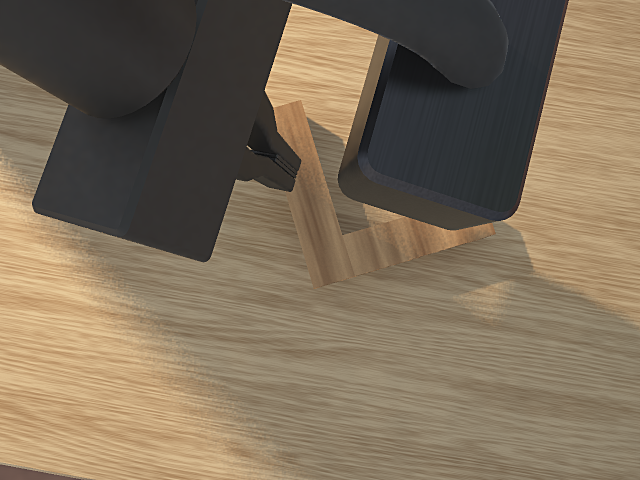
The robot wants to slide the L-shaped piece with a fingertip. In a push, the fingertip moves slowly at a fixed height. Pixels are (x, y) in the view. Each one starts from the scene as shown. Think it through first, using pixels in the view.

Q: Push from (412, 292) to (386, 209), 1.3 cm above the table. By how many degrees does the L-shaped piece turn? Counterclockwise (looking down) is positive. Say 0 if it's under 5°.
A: Center of mass: (354, 213)
Looking along the push, its line passes 1.8 cm right of the center of mass.
Pushing on the right turns it counterclockwise.
Answer: 19

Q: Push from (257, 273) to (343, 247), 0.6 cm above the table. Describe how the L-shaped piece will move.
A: Center of mass: (354, 213)
Looking along the push, its line passes 1.7 cm right of the center of mass.
Pushing on the right turns it counterclockwise.
Answer: It slides, and turns counterclockwise by about 20° (seen from above).

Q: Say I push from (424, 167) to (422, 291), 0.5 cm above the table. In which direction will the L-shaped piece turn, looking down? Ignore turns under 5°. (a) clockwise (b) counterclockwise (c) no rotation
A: Center of mass: (354, 213)
Looking along the push, its line passes 4.1 cm left of the center of mass.
Pushing on the left turns it clockwise.
Answer: a

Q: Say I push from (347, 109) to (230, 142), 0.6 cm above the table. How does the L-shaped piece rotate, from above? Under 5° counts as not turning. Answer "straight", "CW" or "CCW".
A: Center of mass: (354, 213)
Looking along the push, its line passes 6.3 cm right of the center of mass.
Pushing on the right turns it counterclockwise.
Answer: CCW

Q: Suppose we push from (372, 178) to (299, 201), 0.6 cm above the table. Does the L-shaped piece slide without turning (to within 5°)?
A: Center of mass: (354, 213)
Looking along the push, its line passes 1.7 cm right of the center of mass.
Pushing on the right turns it counterclockwise.
Answer: No

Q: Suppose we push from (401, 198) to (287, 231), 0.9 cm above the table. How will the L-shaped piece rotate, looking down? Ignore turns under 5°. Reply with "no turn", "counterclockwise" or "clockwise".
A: Center of mass: (354, 213)
Looking along the push, its line passes 0.1 cm right of the center of mass.
That leaves almost no lever to turn it.
Answer: no turn
